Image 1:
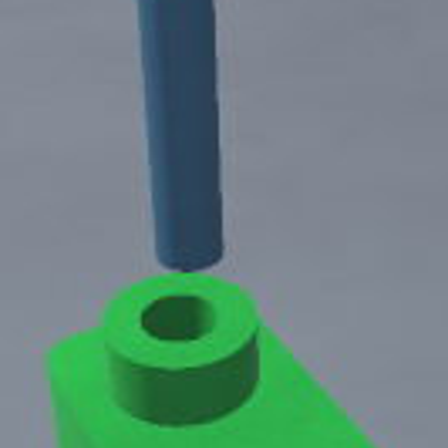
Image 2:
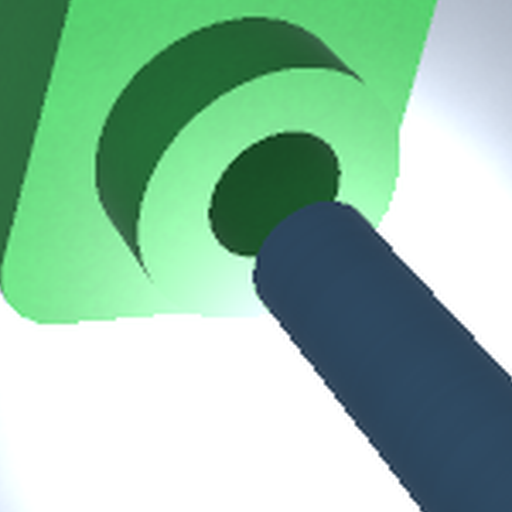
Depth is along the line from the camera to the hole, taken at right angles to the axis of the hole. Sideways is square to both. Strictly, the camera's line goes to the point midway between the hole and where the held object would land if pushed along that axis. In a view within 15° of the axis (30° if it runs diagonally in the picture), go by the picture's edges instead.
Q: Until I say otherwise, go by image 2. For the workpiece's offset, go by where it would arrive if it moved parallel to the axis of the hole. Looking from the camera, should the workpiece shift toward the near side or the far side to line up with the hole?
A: Far side

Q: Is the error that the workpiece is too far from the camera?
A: No

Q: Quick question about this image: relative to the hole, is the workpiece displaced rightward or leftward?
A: It's displaced leftward.

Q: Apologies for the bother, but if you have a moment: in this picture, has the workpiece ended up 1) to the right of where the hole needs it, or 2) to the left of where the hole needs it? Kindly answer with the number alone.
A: 2
